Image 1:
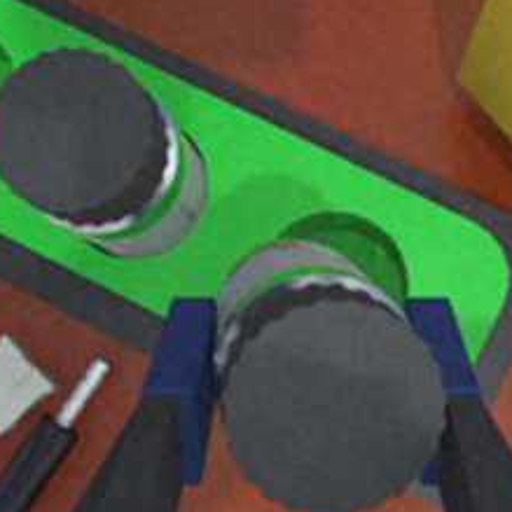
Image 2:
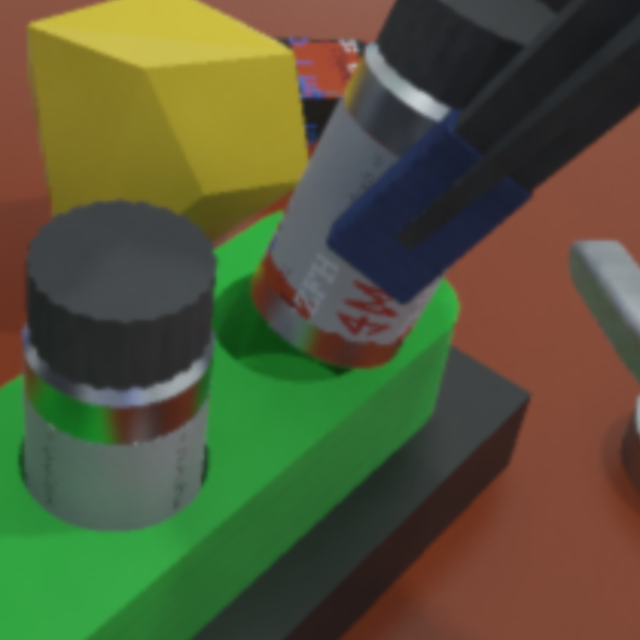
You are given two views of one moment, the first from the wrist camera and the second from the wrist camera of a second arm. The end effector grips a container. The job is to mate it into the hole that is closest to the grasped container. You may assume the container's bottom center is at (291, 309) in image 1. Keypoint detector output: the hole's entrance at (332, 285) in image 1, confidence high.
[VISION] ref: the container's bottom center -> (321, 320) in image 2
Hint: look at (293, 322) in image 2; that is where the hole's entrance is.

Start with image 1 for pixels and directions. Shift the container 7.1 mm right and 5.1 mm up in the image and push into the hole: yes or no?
No. Tilt the container's top 9° left and 15° up in the image, pivoting on its bottom. Then make that move, and guide it straight in.
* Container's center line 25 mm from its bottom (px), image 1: (305, 341)
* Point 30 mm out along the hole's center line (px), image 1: (327, 264)
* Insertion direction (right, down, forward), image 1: [0.05, 0.09, 0.99]
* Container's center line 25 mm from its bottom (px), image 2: (388, 197)
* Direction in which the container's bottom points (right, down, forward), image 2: [-0.38, 0.78, 0.49]
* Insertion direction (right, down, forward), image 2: [-0.09, 0.79, 0.61]
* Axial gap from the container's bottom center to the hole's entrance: 8.2 mm
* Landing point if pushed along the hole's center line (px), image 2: (314, 357)
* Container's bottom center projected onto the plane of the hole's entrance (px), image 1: (294, 313)
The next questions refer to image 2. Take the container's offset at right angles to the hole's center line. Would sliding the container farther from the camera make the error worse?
No
